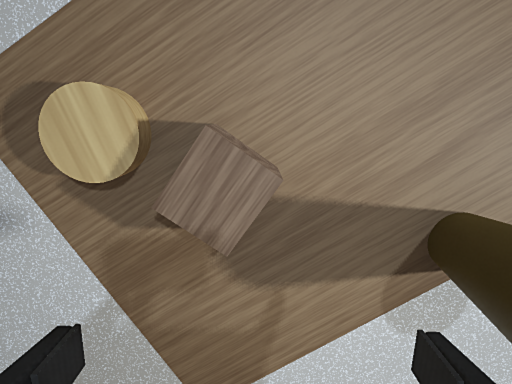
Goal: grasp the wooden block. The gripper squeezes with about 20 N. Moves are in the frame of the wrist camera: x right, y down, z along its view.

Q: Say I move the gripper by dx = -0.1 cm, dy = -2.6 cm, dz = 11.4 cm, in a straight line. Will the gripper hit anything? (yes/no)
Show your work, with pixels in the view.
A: Path of the gripper's tip: (249, 346) to (252, 222)
Height above the table: 12.4 cm to 0.7 cm
Nothing is in the way.
Answer: no
